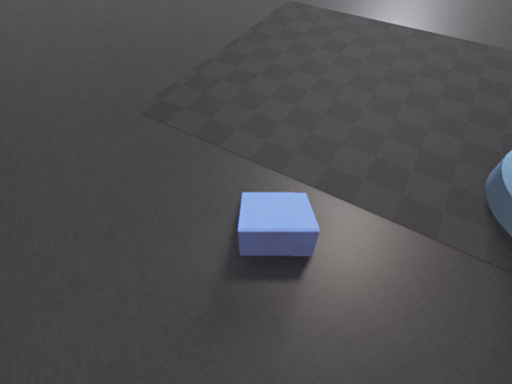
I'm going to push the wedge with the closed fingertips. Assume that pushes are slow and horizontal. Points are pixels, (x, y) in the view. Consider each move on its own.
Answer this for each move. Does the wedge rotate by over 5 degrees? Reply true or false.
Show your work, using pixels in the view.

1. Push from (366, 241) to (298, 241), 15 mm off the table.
Center of mass: (276, 223)
Looking along the push, its line passes 15 mm left of the center of mass.
Pushing on the left turns it clockwise.
Answer: true

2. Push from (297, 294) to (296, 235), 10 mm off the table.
Center of mass: (276, 223)
Looking along the push, its line passes 11 mm right of the center of mass.
Pushing on the right turns it counterclockwise.
Answer: true

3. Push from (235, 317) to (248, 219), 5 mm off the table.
Center of mass: (276, 223)
Looking along the push, its line passes 16 mm left of the center of mass.
Pushing on the left turns it clockwise.
Answer: true

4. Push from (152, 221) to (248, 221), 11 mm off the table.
Center of mass: (276, 223)
Looking along the push, its line passes 1 mm right of the center of mass.
That leaves almost no lever to turn it.
Answer: false

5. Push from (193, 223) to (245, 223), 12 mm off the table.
Center of mass: (276, 223)
Looking along the push, its line passes 2 mm right of the center of mass.
That leaves almost no lever to turn it.
Answer: false
